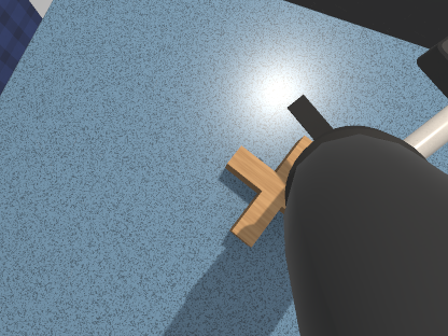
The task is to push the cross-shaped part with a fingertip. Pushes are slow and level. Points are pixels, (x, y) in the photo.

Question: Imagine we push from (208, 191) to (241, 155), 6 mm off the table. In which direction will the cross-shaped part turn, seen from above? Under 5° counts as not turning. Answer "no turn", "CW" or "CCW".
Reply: CW
